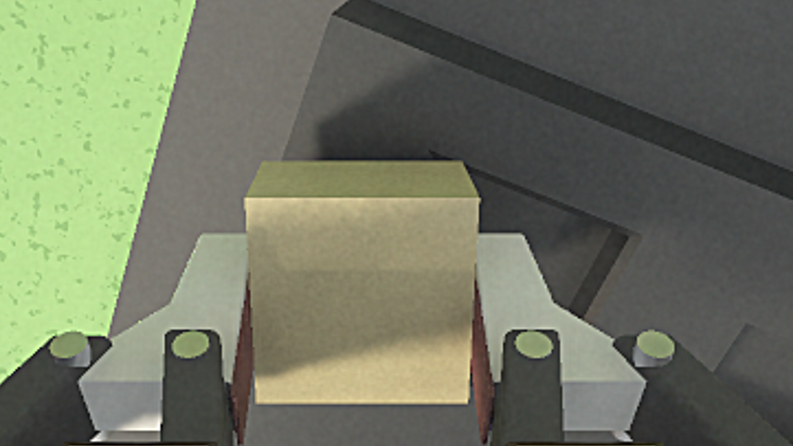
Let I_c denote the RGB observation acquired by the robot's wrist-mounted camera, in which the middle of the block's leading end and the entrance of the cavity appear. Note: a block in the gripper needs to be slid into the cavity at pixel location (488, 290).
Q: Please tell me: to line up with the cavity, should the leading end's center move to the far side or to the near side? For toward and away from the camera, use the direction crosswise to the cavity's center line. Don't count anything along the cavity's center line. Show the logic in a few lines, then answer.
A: Leading end at (362, 255), cavity at (488, 290)
Gap along the axis ≈ 6.8 mm
Pushed straight in, it lands at (366, 239)
Its miss has a component of 40.7 px to the near side
Scale that way ≈ 5.4 px/mm
Offset = 40.7 / 5.4 = 7.5 mm
Final answer: far side
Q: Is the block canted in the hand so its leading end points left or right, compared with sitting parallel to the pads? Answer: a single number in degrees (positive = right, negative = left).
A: 0
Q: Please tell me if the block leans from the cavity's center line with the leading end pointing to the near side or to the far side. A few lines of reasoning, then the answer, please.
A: If it were straight, the block would be seen about 24° from end-on
It's seen about 20° from end-on
Its tail end leans 24 - 20 = 4° to the near side, so its leading end points to the far side
Final answer: far side
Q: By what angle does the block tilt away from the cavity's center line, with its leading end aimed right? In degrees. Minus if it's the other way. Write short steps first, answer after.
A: Leading end at (362, 255)
20 mm back along its center line: (362, 305)
If it were straight, that would be at (346, 311)
The difference has a component of 15.1 px right
At about 7.2 px/mm, that's 15.1 / 7.2 = 2.1 mm
Its tail end leans asin(2.1 / 20) = 6° that way, so its leading end points left
Final answer: -6
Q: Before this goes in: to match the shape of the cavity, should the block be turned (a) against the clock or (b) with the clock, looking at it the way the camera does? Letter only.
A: b
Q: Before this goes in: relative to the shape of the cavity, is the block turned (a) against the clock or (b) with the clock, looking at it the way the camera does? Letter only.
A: a
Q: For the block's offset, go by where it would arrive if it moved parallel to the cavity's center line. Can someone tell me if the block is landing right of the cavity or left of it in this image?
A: It's landing left of it.
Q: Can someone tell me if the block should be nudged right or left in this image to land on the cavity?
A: It should be nudged right.
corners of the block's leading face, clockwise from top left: (262, 161), (461, 161), (453, 341), (270, 341)
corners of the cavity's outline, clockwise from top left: (433, 161), (631, 239), (537, 404), (358, 336)
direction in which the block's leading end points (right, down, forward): [0.00, -0.37, 0.93]
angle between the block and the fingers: 21 degrees
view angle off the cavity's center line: 25 degrees
